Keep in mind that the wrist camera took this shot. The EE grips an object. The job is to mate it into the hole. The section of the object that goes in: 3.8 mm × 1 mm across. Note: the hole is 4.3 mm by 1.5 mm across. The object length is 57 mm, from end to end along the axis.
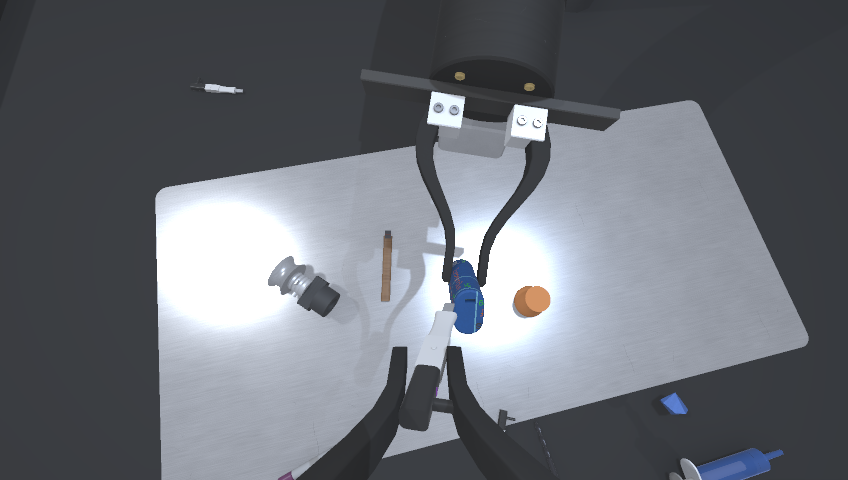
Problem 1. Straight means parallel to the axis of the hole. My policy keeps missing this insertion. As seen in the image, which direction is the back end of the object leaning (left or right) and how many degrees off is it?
Left, 12 degrees
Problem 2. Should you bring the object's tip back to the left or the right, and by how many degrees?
The left, 12°
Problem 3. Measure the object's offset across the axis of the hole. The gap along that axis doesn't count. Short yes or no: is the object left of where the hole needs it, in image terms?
Yes
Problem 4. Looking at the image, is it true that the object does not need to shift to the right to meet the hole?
No
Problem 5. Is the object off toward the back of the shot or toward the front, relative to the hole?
Toward the front
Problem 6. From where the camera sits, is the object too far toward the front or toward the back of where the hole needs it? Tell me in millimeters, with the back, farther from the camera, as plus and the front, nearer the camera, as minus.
-7 mm
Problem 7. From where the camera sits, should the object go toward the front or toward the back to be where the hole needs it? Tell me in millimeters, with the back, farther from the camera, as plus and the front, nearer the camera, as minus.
+7 mm
